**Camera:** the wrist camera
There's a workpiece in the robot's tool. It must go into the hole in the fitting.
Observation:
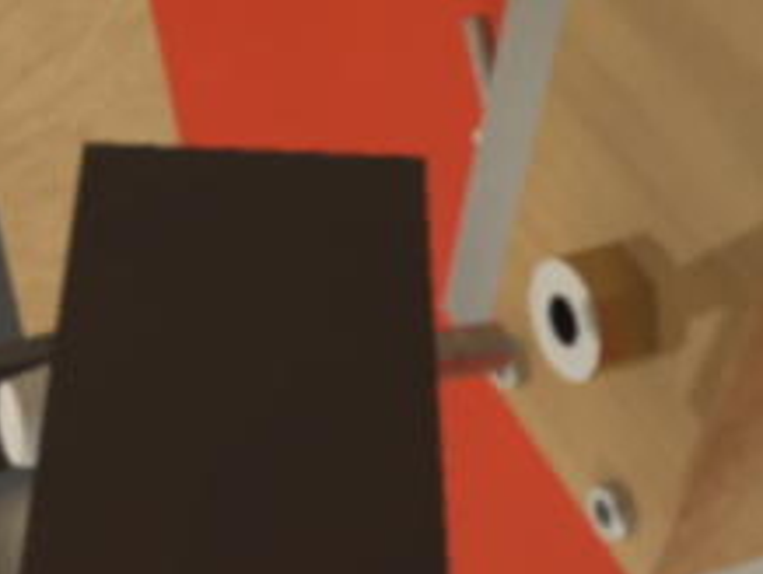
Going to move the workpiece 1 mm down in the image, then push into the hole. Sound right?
No. That move goes the wrong way. Tilt the workpiece's rear end 5° down in the image and 6° farther from the camera, pivoting on its tip. Move the workpiece 1 mm up in the image. Then slide it straight in.
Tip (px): (504, 344)
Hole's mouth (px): (563, 320)
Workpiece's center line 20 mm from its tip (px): (270, 381)
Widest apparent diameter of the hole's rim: 56 px
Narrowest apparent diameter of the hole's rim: 28 px
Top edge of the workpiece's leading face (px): (500, 327)
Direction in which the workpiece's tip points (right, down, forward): [0.92, -0.13, 0.38]
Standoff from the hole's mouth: 6 mm
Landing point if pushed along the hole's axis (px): (568, 328)
